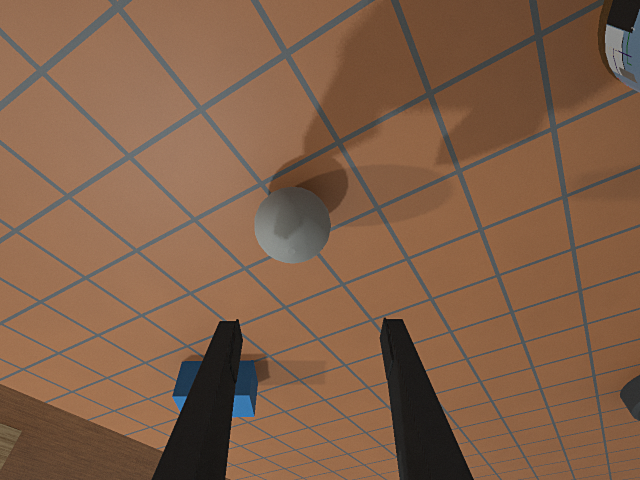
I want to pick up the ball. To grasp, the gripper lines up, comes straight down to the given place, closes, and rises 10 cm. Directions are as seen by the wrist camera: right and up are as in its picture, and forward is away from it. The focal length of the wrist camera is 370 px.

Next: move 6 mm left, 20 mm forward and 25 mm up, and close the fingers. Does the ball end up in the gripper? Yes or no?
No

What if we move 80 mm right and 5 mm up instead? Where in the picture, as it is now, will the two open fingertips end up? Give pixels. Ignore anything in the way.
(450, 317) and (589, 315)

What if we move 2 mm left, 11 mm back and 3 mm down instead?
(227, 345) and (379, 343)
